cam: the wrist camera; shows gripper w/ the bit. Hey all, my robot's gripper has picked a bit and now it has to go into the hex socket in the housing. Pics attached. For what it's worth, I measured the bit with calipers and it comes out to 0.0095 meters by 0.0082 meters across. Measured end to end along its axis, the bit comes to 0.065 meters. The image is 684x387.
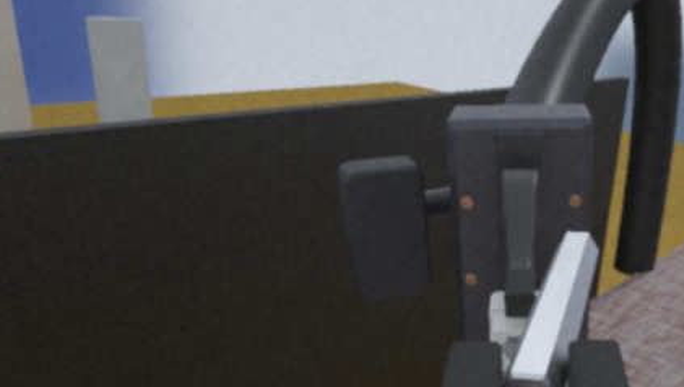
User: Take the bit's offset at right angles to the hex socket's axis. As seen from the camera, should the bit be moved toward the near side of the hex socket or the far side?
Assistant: far
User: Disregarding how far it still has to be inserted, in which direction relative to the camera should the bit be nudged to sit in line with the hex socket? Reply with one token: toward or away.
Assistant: away
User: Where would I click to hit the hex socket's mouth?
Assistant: (518, 350)
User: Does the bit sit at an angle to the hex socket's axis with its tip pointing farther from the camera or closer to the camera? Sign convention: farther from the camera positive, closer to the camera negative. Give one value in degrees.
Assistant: 3
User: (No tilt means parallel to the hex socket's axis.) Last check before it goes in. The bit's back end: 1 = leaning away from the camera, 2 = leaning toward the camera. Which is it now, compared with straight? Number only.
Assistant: 2
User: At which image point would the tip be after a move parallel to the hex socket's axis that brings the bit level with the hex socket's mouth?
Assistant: (570, 210)
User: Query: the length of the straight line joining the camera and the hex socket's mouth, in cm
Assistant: 19.9 cm
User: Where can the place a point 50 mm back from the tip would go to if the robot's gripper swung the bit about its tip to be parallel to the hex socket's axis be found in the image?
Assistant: (601, 360)
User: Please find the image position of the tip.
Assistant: (578, 248)
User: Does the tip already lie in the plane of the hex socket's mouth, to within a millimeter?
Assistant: No
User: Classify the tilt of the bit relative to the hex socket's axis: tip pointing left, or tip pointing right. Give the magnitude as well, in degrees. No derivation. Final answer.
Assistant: Right, 10°
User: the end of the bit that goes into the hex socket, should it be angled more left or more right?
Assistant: left
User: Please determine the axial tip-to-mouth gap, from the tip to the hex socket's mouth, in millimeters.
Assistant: 28.2 mm
